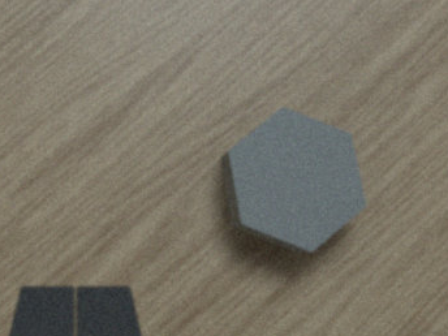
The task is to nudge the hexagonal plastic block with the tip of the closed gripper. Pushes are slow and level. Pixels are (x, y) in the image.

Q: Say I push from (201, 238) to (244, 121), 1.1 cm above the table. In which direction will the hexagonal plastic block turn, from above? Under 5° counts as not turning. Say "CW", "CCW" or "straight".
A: CW
